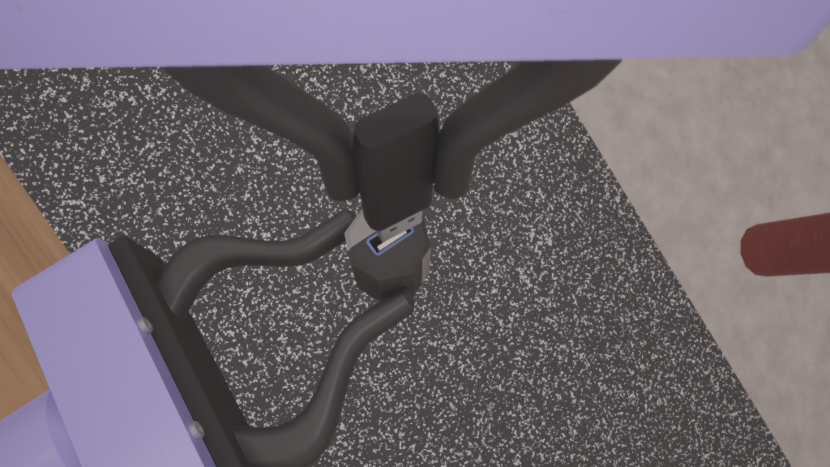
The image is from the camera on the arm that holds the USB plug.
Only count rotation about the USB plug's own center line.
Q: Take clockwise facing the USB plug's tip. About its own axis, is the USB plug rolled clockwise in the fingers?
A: Yes

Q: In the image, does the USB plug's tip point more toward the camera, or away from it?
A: Away
